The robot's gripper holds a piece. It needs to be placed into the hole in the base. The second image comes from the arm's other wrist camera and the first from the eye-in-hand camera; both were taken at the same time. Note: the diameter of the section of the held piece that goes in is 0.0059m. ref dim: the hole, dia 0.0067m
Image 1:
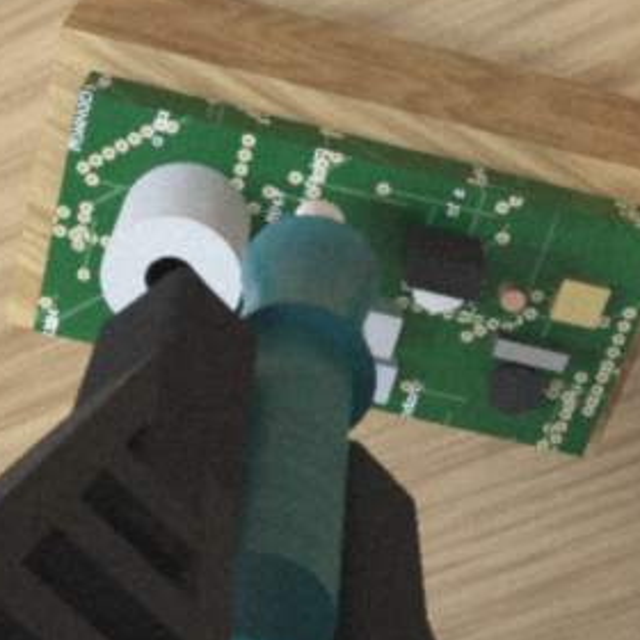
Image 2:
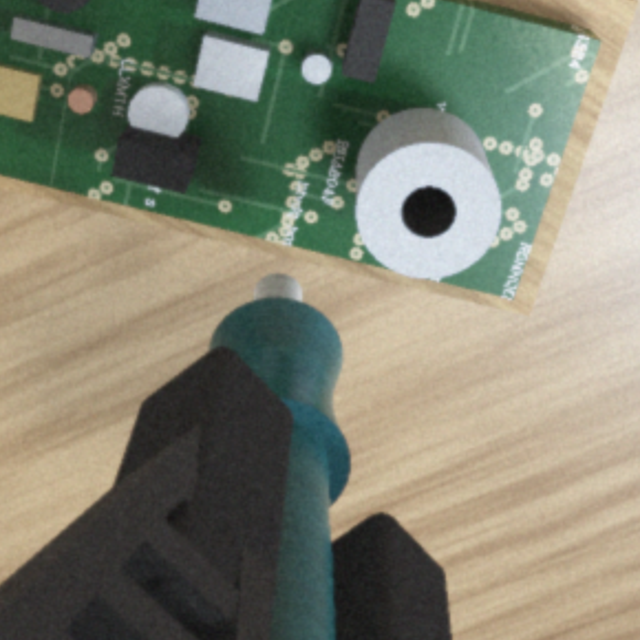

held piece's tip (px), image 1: (318, 222)
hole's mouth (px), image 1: (171, 280)
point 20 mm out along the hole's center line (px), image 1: (146, 374)
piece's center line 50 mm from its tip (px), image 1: (277, 488)
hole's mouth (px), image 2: (428, 212)
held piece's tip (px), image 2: (277, 293)
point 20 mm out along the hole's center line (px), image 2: (440, 280)
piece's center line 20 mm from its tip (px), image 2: (274, 383)
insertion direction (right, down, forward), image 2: [0.02, -0.34, 0.94]
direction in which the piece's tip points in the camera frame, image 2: [-0.03, -0.39, 0.92]
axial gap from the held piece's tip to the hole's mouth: 2.7 mm
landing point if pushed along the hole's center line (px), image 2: (279, 284)
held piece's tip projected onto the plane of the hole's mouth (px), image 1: (319, 211)
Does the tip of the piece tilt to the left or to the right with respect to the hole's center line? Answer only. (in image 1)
right
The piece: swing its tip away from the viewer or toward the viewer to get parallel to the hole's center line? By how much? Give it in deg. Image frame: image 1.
toward, 3°
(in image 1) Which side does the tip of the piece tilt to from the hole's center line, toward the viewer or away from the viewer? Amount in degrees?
away, 3°
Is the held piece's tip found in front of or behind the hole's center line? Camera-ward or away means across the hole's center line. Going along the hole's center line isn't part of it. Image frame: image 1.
in front
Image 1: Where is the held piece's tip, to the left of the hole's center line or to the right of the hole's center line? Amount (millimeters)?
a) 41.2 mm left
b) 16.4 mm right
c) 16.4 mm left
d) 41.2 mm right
b
